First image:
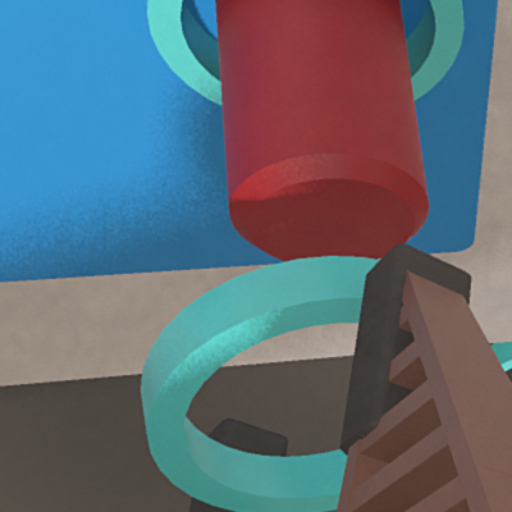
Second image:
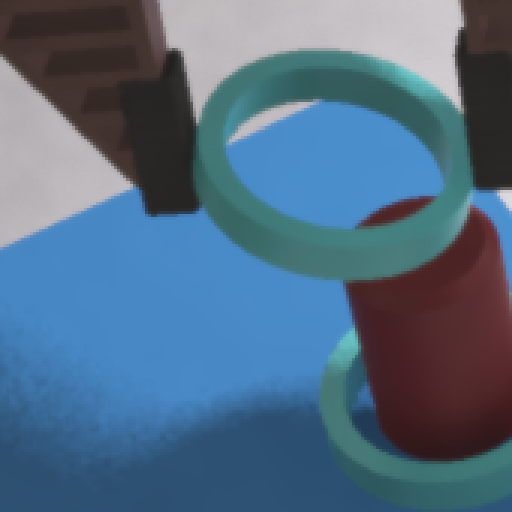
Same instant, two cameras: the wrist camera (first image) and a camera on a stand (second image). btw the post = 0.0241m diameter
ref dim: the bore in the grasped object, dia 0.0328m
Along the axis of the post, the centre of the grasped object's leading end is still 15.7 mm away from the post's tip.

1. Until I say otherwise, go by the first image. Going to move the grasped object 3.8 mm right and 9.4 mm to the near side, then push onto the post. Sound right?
Not yet. Tilt the grasped object's rear end 7 degrees left and 16 degrees to the far side, pivoting on its leading end. Then make that move, and guide it straight on.
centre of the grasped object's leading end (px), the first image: (316,375)
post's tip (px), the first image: (333,226)
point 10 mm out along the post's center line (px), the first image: (340,297)
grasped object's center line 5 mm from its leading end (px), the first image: (324,405)
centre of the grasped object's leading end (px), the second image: (332,180)
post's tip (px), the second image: (417,244)
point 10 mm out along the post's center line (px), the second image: (407,197)
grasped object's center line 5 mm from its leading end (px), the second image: (336,155)
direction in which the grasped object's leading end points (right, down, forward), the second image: [-0.18, 0.70, 0.70]
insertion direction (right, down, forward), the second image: [0.12, 0.69, 0.71]
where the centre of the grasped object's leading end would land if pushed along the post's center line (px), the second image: (350,254)
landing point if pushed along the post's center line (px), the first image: (306,266)
